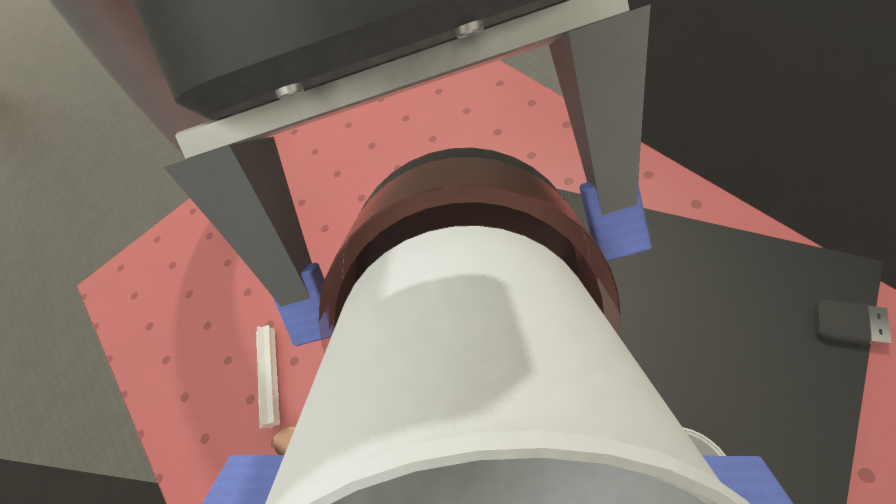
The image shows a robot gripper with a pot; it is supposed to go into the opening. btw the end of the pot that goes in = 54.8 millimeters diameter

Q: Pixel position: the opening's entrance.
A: [468, 331]
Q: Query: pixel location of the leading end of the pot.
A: [467, 347]
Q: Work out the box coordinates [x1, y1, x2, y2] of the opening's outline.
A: [334, 203, 603, 437]
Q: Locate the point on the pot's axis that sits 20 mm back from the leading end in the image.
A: [474, 408]
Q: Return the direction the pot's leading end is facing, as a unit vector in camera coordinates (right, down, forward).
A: [-0.02, -0.38, 0.93]
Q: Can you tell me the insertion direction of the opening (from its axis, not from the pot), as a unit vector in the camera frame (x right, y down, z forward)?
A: [0.02, -0.38, 0.93]
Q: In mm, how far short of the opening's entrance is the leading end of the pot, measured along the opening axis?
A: 1.1 mm
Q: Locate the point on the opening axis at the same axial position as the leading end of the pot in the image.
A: [468, 334]
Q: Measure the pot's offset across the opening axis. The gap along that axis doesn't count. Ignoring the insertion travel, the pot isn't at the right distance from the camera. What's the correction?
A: Bring it closer to the camera.
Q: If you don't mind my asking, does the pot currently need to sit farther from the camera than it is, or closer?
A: closer
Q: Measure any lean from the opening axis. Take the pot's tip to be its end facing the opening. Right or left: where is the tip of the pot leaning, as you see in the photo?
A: left
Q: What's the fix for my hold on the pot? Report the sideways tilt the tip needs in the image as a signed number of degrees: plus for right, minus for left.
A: 2°
